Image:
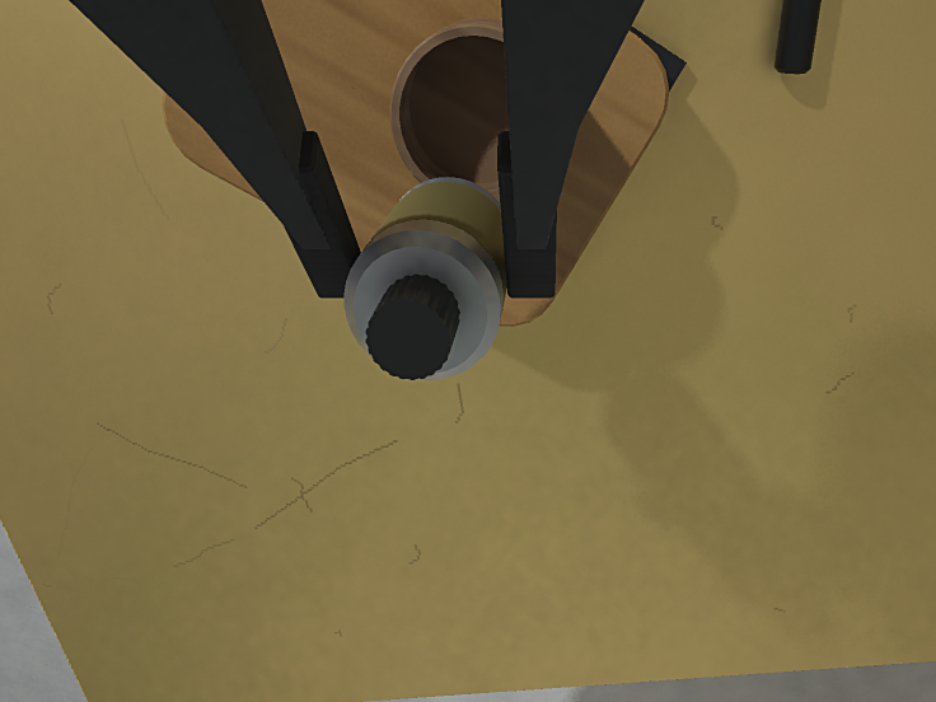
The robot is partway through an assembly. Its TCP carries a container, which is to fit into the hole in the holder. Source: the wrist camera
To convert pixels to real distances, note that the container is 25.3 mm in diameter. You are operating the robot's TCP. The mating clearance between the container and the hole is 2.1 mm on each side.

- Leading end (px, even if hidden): (452, 239)
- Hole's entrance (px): (476, 120)
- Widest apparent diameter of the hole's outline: 163 px
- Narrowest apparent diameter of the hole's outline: 152 px
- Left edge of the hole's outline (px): (399, 120)
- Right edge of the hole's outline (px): (552, 120)
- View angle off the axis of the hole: 10 deg
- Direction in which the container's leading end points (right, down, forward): [0.03, -0.49, 0.87]
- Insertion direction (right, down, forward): [0.00, -0.49, 0.87]

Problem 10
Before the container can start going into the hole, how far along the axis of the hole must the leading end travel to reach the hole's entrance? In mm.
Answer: Can't tell exactly when looking along the axis: probably 0 to 17 mm. A look from the side would help.
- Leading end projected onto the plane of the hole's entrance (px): (453, 234)
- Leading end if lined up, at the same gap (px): (475, 123)

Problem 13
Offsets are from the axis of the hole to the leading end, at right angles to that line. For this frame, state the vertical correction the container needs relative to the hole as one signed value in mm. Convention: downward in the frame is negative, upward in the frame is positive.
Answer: +22.1 mm

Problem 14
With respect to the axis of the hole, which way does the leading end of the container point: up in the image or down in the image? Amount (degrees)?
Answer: 0 deg

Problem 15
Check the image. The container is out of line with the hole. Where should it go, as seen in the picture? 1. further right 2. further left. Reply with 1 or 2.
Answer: 1

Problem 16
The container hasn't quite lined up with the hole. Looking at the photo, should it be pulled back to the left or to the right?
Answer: It should be pulled back to the right.
